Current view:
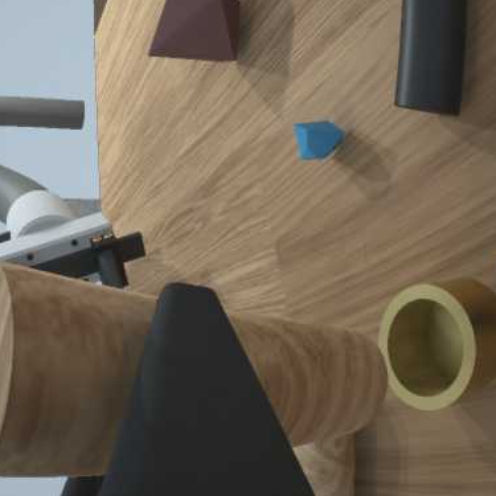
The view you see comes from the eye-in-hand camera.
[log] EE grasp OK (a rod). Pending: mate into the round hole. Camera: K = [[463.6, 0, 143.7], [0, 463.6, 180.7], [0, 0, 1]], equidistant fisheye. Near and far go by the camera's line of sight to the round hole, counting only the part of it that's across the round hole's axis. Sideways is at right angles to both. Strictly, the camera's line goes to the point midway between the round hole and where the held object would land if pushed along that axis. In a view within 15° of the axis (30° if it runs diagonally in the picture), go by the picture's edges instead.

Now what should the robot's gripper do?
Swing the rod's tail end 5° down in the image and 23° away from the camera, pivoting on its tip. Move the rod 2 mm up in the image. Then slide it straight in.
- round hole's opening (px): (423, 348)
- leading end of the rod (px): (337, 381)
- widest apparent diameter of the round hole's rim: 98 px
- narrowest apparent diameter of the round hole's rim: 75 px
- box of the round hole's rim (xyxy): [387, 298, 463, 396]
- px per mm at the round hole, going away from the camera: 2.4
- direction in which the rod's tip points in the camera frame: [0.77, 0.30, 0.56]
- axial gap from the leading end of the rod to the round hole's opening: 38 mm
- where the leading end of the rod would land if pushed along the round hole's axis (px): (426, 355)
